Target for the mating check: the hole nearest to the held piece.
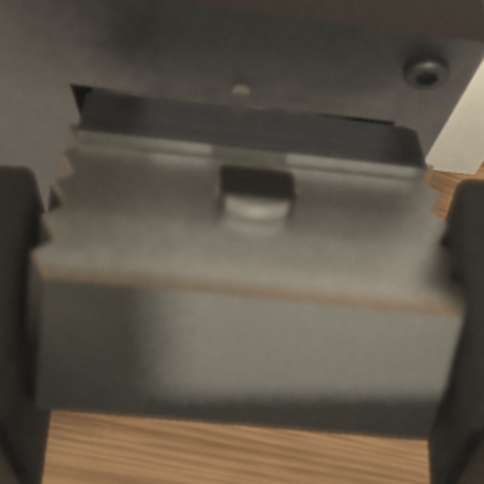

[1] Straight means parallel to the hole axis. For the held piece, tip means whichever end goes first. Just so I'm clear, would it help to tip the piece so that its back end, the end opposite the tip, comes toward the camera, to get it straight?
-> No
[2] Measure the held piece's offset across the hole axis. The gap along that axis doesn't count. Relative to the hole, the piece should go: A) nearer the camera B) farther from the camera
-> B
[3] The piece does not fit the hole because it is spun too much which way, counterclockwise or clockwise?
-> counterclockwise
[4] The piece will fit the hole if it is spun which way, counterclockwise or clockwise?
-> clockwise
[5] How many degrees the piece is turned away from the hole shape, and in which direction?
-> 2.0° counterclockwise
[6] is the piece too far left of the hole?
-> no
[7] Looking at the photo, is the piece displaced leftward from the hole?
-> No
